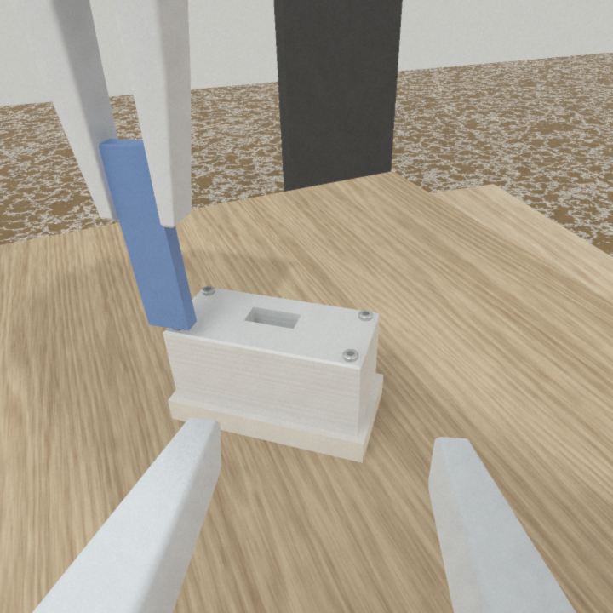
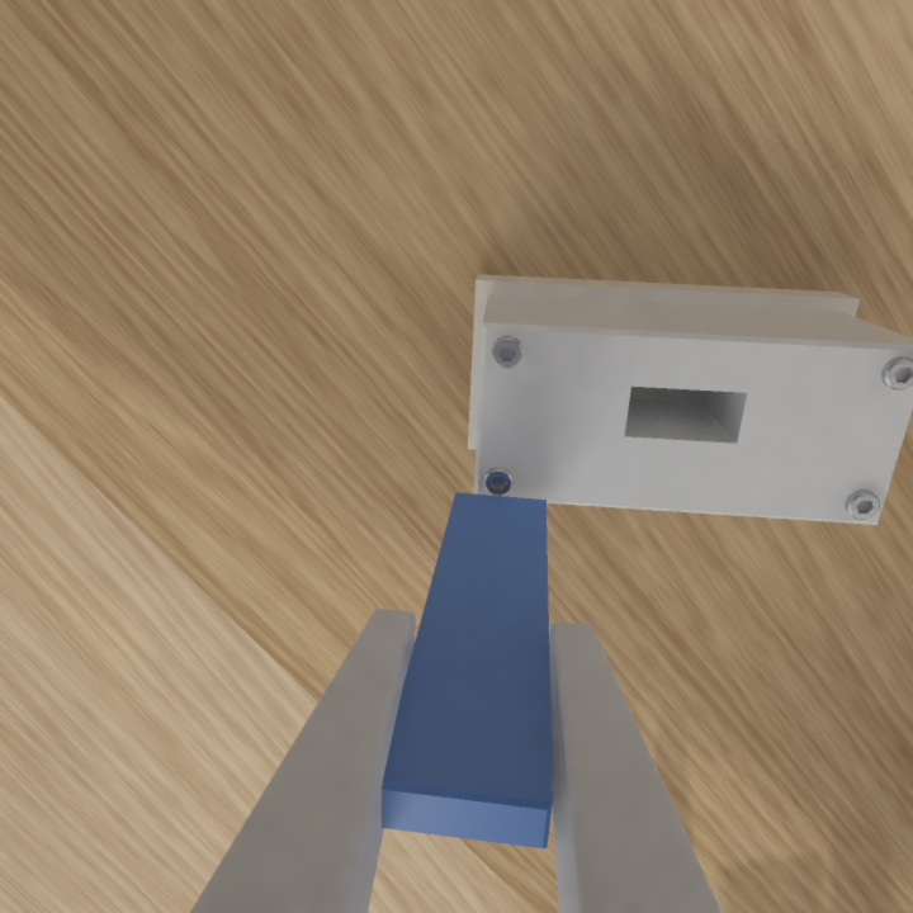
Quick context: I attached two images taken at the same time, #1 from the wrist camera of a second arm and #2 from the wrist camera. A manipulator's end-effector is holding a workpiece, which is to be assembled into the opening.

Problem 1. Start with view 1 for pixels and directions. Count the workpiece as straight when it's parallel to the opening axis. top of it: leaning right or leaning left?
left
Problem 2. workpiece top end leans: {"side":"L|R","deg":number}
{"side":"L","deg":2}
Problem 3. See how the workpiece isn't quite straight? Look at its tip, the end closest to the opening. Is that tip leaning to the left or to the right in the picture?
Right
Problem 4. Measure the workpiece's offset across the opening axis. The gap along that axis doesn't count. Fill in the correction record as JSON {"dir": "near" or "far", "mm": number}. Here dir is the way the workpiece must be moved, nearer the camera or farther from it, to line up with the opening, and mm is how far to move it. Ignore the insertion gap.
{"dir": "far", "mm": 0.9}
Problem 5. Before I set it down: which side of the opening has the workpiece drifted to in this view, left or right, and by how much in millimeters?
Left, 44.4 millimeters
